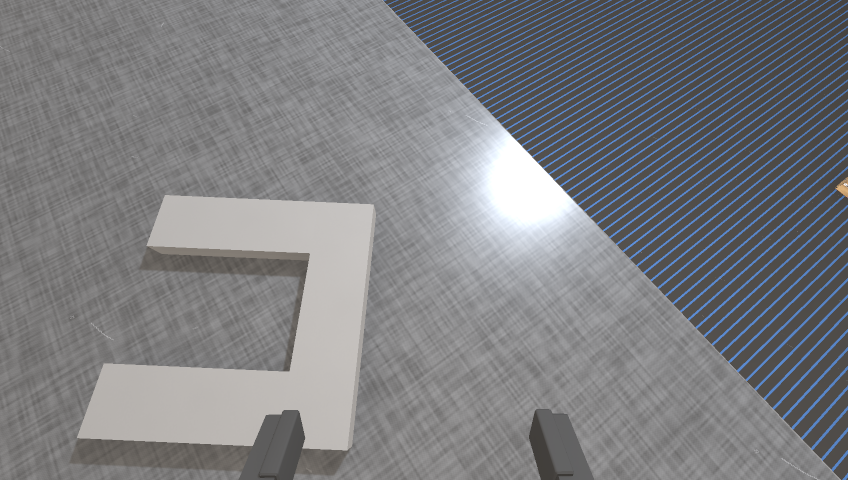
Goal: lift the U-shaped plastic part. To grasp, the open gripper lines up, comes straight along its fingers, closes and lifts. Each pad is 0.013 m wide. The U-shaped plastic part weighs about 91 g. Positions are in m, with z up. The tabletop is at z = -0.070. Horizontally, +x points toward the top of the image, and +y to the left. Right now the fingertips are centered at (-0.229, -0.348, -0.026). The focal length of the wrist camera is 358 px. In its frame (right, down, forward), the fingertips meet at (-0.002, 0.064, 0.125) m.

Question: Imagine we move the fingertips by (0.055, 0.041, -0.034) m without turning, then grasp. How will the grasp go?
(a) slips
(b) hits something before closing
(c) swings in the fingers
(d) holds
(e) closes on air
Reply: d

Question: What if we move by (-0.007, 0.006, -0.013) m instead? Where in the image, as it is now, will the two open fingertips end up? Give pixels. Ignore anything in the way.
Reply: (294, 442) and (507, 441)
